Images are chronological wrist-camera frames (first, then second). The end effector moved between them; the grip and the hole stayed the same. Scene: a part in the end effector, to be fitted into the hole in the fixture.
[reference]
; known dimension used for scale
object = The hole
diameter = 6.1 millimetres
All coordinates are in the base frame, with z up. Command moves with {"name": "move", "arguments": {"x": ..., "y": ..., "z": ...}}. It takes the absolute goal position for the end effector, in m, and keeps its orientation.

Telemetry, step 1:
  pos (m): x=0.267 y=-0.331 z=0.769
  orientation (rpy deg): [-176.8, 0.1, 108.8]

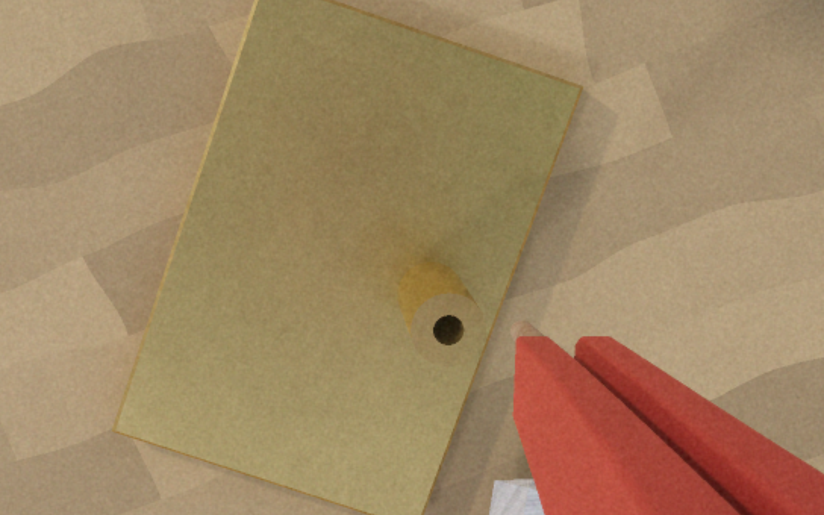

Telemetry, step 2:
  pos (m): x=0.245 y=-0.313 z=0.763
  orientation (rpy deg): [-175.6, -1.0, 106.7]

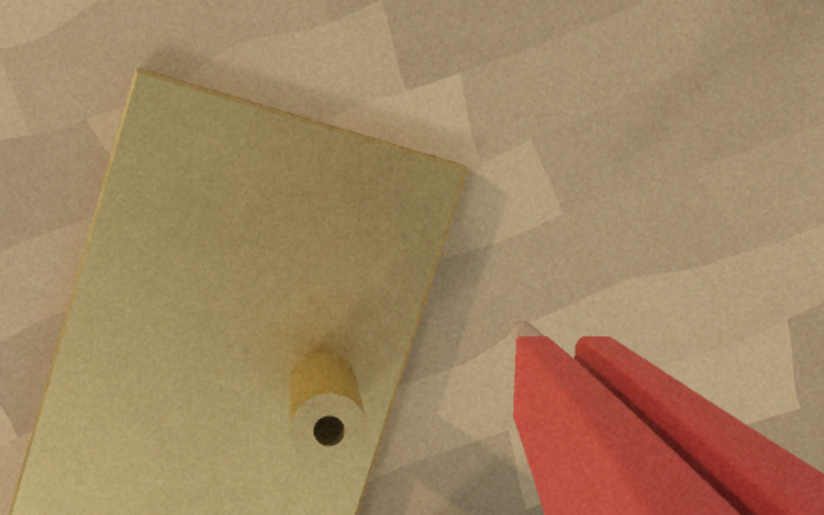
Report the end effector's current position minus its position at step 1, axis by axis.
x=-0.022 y=0.018 z=-0.006
